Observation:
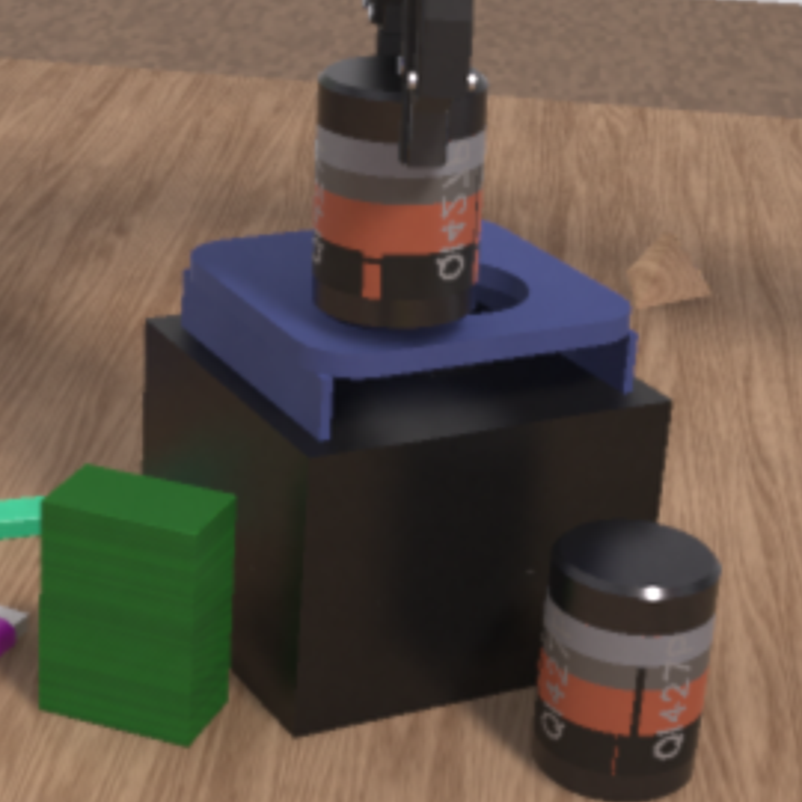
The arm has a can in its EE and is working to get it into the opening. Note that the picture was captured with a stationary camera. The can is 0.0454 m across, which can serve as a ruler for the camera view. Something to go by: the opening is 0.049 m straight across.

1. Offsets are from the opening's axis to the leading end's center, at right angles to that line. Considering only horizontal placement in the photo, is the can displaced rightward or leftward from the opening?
It's displaced leftward.
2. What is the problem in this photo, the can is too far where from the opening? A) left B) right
A
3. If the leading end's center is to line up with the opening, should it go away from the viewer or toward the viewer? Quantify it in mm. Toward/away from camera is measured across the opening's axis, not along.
Unclear from this view: somewhere between 24.0 mm away and 36.0 mm away. A closer look or another angle would help.
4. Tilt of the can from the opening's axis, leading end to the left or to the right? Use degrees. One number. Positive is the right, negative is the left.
1.5
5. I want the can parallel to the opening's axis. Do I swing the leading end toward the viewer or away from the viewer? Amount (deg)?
away, 0.2 degrees
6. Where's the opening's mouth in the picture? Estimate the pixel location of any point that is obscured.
(445, 285)
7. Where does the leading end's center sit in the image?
(393, 306)
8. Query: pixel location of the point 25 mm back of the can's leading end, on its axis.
(397, 219)
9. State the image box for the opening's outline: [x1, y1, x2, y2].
[361, 257, 529, 314]
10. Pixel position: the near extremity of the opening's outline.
(444, 314)
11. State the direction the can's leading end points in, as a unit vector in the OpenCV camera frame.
[-0.02, 0.92, 0.39]
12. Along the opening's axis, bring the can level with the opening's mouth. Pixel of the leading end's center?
(392, 322)
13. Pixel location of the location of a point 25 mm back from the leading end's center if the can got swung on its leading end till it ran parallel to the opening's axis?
(399, 219)
